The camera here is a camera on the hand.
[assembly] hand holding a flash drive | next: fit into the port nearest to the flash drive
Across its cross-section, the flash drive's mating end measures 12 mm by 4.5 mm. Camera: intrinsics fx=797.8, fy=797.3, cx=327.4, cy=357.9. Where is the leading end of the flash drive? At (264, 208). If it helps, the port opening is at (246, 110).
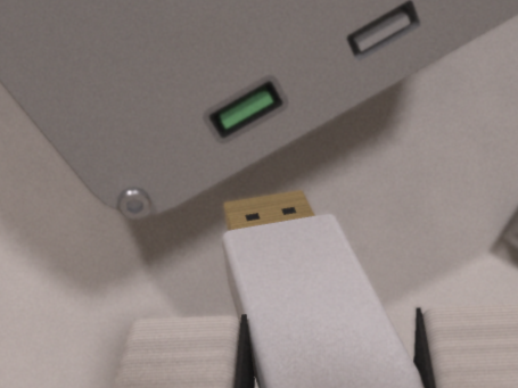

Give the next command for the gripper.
Swing the flash drive's back end 2° farther from the camera, pivoting on its tip. Turn it 23° counterclockwise, as seen from its back end. Shift the flash drive 2.7 mm right. Then slide it straight in.

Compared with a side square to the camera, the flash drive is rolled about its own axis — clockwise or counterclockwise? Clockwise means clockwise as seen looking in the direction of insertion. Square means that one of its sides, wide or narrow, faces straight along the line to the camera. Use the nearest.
Clockwise

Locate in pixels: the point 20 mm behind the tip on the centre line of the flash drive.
(294, 282)

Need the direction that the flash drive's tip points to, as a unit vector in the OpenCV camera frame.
[-0.25, -0.62, 0.74]

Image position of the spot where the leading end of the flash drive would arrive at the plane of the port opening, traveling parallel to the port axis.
(232, 117)

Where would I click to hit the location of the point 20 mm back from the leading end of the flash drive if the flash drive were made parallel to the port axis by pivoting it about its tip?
(292, 288)

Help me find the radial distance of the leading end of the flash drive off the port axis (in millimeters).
2.7
